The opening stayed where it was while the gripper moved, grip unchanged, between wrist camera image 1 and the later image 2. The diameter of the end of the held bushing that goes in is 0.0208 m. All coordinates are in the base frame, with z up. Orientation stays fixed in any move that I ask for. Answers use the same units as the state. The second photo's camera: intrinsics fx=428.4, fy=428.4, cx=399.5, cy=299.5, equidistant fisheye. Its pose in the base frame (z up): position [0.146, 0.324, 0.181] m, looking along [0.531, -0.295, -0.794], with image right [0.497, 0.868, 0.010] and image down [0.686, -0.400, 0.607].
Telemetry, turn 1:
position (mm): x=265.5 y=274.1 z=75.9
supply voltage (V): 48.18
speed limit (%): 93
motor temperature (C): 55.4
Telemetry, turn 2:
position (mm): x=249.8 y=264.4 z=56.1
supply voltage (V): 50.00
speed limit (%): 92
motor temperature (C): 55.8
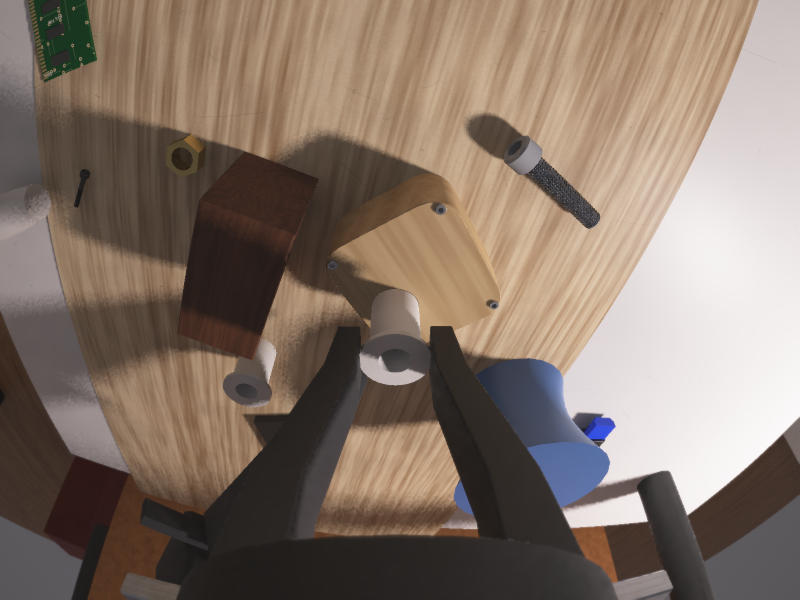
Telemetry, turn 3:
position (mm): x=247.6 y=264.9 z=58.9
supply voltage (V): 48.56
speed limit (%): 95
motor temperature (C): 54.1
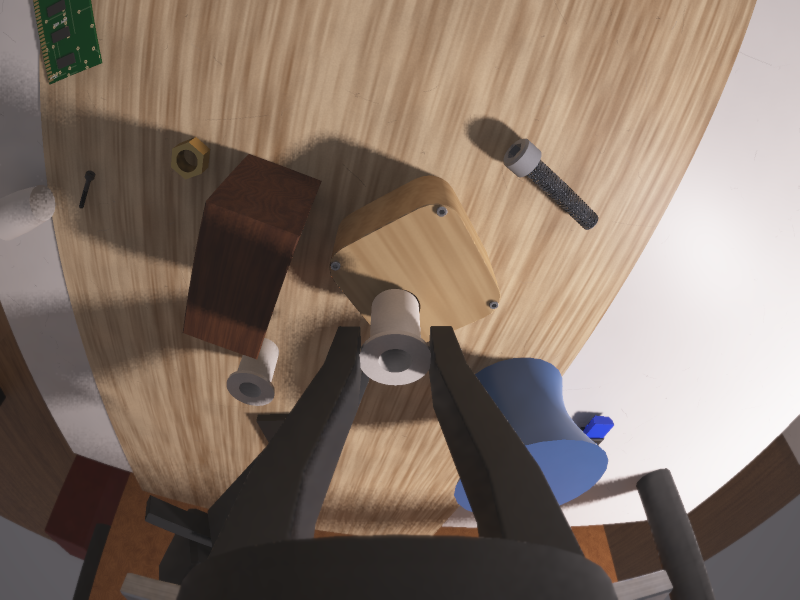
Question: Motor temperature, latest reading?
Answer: 54.1 C
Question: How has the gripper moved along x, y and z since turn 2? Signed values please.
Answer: x=-2.2 y=0.5 z=2.8
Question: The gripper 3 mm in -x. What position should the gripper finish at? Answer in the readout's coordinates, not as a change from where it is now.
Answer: x=244.6 y=264.9 z=58.9
